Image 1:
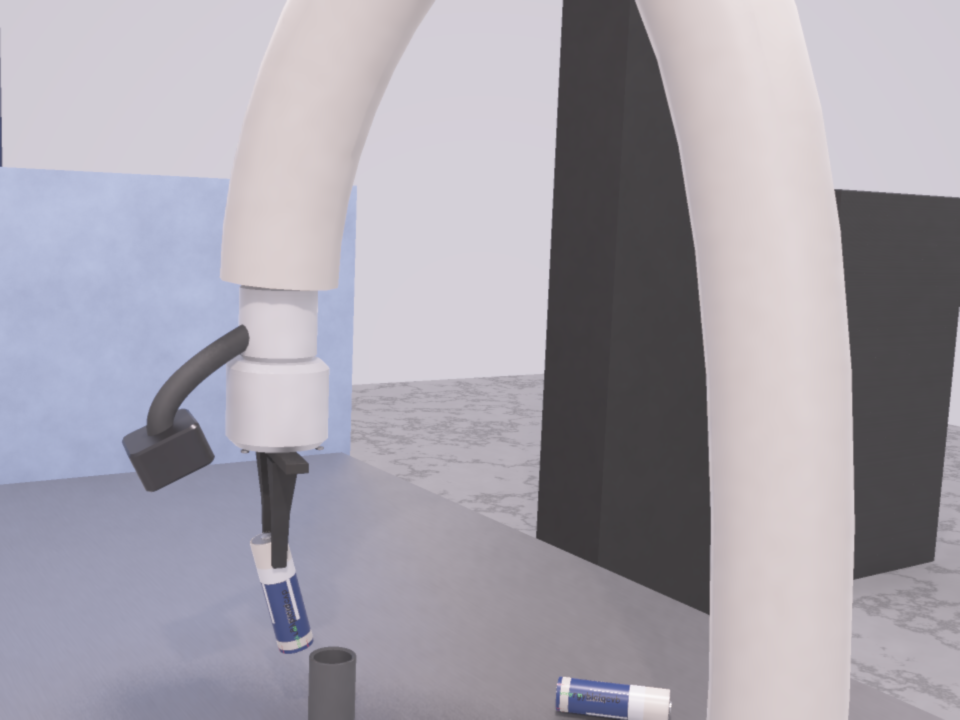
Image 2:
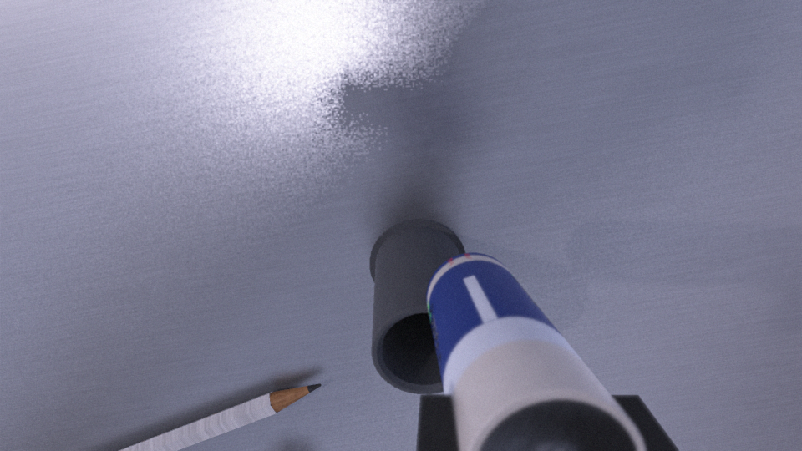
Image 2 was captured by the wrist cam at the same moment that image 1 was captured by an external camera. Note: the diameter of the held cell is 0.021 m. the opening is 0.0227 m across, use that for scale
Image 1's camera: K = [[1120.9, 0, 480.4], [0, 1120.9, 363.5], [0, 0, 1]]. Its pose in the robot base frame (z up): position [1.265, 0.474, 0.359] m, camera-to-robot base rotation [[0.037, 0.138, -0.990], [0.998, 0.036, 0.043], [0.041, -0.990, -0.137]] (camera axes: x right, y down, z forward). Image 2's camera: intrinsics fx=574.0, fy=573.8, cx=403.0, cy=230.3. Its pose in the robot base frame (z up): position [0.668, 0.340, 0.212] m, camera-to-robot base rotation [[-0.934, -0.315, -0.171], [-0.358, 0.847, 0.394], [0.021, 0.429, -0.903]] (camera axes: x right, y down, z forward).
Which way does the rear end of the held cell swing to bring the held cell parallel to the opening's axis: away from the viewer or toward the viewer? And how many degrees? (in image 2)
away, 15°
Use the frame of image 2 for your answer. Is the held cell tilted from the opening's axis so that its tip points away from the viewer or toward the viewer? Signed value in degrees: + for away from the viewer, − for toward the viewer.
15
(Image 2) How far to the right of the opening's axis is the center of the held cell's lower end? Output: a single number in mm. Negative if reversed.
12.9
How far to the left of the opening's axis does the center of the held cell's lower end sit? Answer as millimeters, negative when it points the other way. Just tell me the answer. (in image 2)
-12.9
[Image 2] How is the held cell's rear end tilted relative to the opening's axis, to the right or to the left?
right
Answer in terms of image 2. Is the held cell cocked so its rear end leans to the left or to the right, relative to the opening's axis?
right
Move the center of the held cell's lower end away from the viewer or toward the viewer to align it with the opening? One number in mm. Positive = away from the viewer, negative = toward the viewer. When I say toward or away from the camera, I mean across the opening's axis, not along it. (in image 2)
17.7
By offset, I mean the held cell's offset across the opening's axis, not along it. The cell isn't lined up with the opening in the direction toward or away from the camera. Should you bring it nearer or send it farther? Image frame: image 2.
Farther
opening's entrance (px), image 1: [332, 655]
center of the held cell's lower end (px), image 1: [296, 645]
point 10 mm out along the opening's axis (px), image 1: [333, 639]
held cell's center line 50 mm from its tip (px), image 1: [275, 568]
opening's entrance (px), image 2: [426, 352]
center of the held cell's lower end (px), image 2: [471, 296]
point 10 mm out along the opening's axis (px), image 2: [428, 378]
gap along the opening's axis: 4.7 mm
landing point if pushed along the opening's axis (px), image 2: [469, 286]
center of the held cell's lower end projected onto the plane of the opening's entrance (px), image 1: [296, 652]
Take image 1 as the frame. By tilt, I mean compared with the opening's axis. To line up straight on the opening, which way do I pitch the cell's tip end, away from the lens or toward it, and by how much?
Toward the lens, 4°
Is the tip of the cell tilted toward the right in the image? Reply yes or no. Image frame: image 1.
yes
